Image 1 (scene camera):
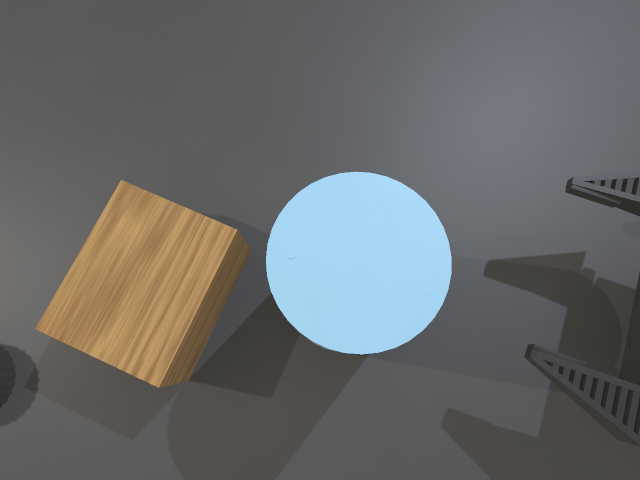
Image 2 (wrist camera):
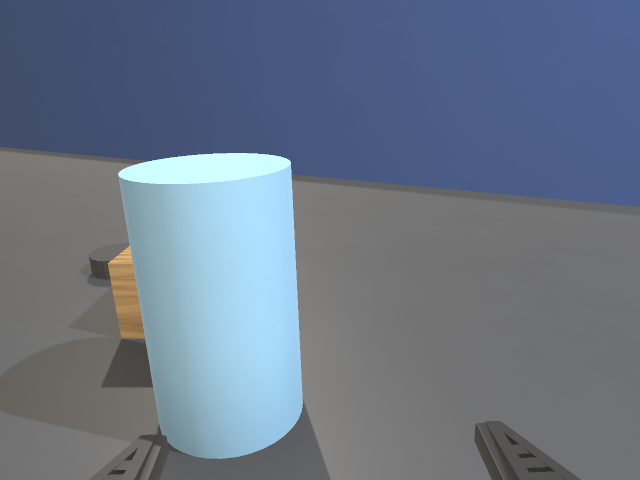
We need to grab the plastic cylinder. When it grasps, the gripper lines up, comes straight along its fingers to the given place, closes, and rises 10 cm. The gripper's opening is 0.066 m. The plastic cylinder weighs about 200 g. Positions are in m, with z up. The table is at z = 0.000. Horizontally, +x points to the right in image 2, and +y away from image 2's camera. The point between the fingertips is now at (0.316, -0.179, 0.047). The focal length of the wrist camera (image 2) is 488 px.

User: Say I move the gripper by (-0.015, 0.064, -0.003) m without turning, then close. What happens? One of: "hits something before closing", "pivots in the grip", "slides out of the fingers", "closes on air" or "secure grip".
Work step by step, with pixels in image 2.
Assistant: Open fingertips: (180, 315) and (373, 308)
Their height above the table: 0.044 m
Way in: a finger hits the plastic cylinder at (167, 343).
Answer: hits something before closing
